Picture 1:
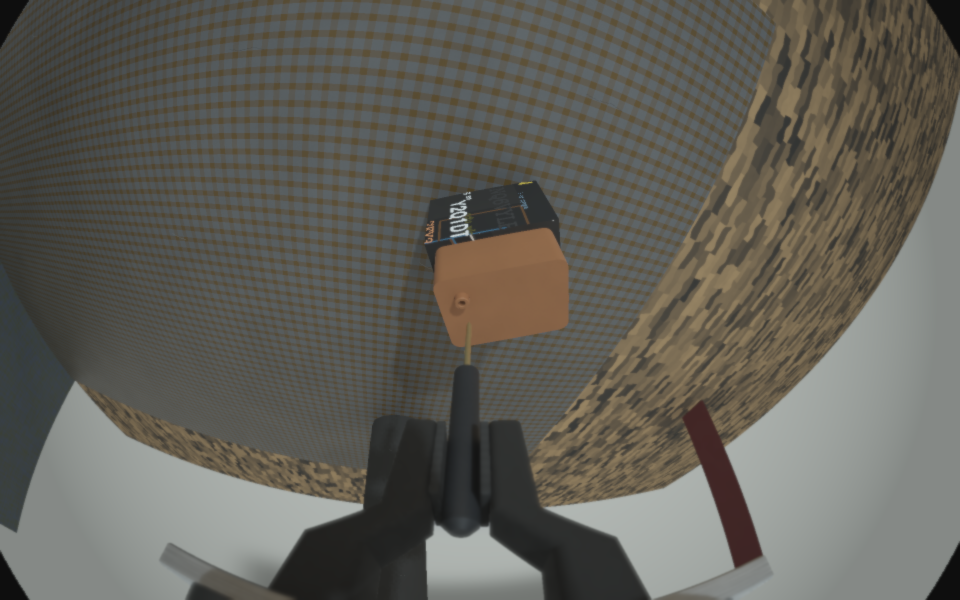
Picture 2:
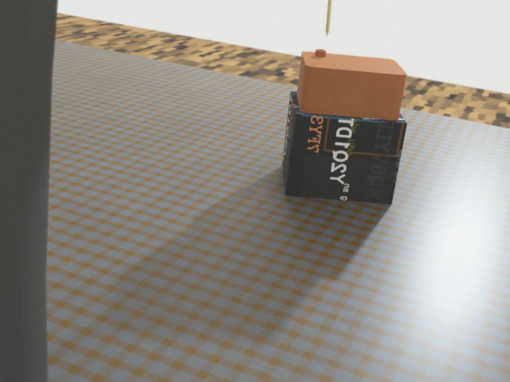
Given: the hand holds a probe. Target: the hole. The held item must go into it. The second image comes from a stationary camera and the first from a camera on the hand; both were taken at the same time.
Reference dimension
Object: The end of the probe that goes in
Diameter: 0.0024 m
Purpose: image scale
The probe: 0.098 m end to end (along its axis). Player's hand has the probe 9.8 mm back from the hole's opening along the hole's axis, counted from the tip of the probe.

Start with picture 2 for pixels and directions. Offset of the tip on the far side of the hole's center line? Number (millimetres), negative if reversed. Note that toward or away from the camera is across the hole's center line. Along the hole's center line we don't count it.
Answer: -2.4
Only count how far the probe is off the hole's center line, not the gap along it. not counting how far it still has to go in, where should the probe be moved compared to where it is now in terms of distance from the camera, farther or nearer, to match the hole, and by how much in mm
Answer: farther, 2.4 mm
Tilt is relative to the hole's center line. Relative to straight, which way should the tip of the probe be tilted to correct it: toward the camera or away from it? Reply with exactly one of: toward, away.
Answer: away
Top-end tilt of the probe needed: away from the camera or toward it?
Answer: The top end needs tilting 16° toward the camera.
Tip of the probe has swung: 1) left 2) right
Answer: 2
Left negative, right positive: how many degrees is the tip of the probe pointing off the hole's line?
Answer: 3°
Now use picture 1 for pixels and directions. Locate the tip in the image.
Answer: (469, 321)
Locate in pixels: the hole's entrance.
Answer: (462, 303)
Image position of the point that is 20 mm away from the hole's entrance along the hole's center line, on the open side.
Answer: (463, 335)
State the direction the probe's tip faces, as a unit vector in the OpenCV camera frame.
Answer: [0.00, -0.42, 0.91]
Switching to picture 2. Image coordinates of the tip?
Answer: (326, 36)
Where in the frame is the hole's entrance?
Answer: (321, 50)
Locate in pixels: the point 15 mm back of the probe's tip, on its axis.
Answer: (328, 12)
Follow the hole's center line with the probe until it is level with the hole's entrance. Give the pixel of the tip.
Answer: (324, 51)
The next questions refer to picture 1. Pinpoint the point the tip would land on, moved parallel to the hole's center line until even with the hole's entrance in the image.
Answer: (468, 307)
